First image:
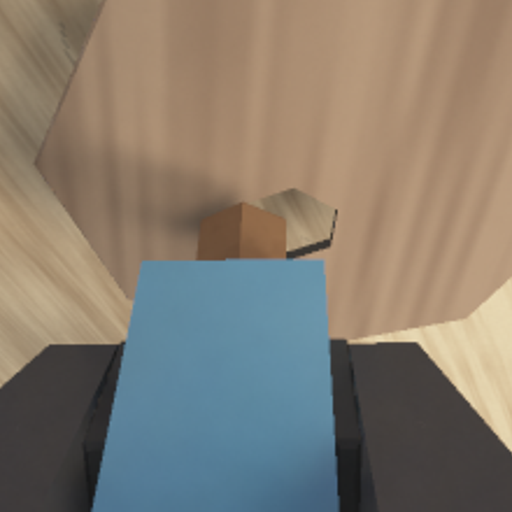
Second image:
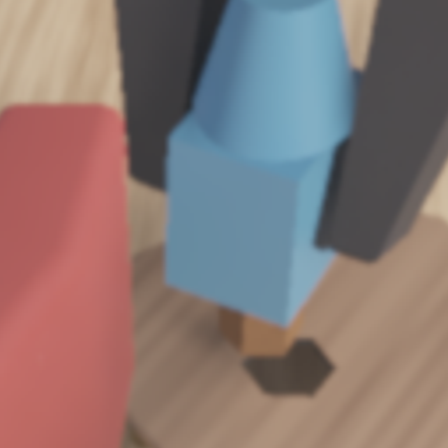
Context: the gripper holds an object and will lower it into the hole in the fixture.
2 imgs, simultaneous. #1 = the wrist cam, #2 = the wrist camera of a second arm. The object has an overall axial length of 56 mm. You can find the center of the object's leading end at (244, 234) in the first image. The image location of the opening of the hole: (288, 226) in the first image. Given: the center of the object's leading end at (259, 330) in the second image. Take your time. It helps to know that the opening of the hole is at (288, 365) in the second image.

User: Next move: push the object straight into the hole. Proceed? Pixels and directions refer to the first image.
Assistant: No. Roll the object 6° clockwise, as seen from its tail end. Move the object 5.3 mm right and 1.4 mm to the far side. Then guide it straight in.
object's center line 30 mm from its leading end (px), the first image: (230, 485)
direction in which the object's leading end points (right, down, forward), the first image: [-0.01, -0.63, 0.78]
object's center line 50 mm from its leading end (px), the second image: (282, 22)
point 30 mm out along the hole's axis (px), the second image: (304, 194)
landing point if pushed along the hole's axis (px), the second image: (258, 345)
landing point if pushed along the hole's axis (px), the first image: (245, 217)

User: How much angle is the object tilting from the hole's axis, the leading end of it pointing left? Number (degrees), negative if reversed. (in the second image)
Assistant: 0
